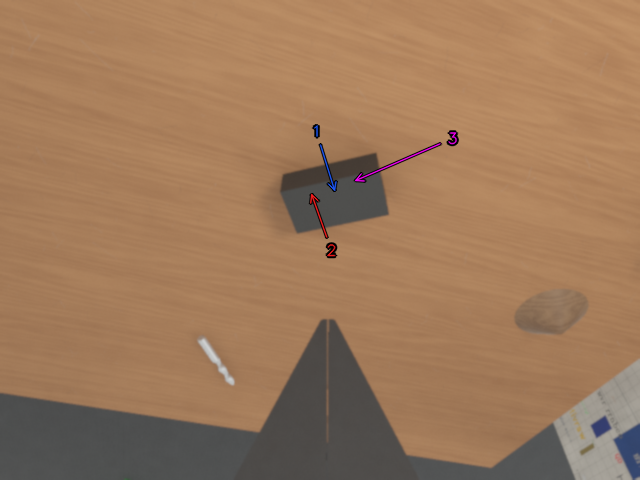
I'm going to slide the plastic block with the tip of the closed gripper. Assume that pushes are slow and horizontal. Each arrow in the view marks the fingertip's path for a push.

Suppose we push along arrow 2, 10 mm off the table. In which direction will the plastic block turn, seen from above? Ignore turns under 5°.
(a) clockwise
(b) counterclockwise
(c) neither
a
